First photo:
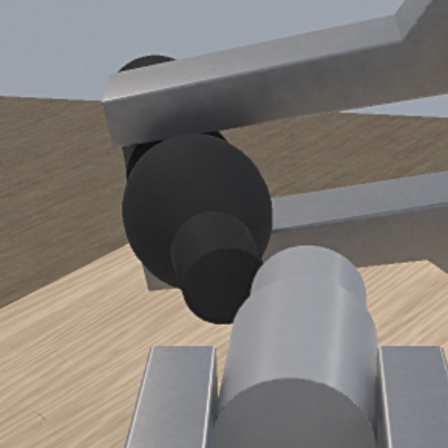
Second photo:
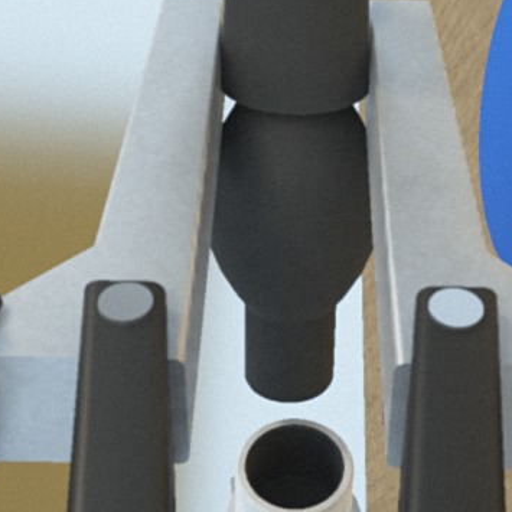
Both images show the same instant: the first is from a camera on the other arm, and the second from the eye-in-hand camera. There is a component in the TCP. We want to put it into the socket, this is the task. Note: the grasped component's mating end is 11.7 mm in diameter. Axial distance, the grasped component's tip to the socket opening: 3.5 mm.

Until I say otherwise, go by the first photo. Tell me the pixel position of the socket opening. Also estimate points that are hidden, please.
(308, 296)
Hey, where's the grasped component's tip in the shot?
(226, 287)
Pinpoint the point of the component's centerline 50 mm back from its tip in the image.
(176, 158)
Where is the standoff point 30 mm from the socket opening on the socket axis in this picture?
(318, 200)
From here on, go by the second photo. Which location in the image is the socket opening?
(294, 465)
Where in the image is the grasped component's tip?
(288, 376)
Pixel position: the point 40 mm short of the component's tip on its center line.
(294, 96)
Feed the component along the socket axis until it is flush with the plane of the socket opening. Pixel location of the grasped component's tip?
(288, 393)
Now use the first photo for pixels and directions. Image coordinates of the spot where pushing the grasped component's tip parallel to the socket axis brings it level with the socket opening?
(223, 299)
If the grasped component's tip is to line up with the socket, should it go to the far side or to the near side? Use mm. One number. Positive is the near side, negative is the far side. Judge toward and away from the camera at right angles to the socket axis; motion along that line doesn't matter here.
2.5
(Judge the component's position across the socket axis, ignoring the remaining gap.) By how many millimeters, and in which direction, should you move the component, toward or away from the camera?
2.5 mm toward the camera
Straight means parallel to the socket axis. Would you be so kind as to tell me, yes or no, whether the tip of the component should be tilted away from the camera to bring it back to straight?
Yes
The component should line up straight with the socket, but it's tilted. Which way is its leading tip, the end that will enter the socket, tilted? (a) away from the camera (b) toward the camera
b
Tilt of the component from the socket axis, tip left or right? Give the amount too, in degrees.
Right, 15°
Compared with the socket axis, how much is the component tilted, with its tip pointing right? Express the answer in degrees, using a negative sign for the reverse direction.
15
